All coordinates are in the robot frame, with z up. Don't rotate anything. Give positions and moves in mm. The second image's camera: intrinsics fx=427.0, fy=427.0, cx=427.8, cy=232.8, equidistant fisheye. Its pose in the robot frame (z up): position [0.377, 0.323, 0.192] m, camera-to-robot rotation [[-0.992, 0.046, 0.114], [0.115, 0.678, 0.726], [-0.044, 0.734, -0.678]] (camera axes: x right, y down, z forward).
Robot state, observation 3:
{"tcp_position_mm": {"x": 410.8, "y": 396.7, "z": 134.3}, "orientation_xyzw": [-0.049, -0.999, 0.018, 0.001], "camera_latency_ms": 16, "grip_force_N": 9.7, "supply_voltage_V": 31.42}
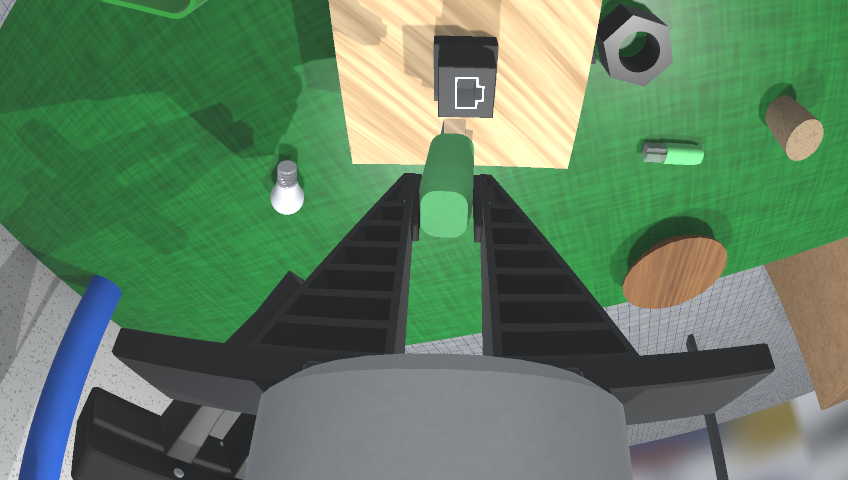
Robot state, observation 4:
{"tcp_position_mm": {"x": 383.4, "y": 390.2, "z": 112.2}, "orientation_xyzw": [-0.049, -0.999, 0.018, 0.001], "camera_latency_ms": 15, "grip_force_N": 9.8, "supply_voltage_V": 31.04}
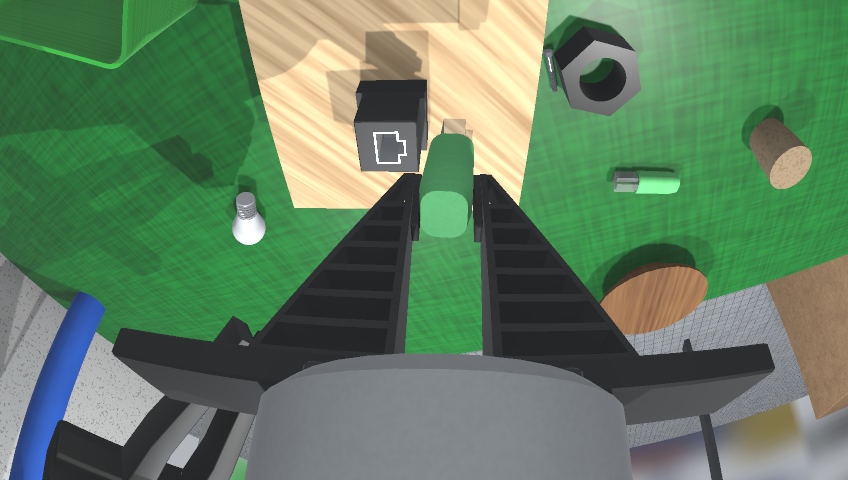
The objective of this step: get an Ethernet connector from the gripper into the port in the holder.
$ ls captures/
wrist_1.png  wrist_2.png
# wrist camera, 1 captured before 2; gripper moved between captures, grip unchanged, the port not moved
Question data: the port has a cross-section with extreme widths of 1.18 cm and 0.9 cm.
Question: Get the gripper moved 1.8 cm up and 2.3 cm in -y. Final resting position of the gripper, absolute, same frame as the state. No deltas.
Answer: {"x": 383.4, "y": 367.2, "z": 130.2}

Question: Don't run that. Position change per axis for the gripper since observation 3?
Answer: {"x": -27.4, "y": -6.5, "z": -22.1}
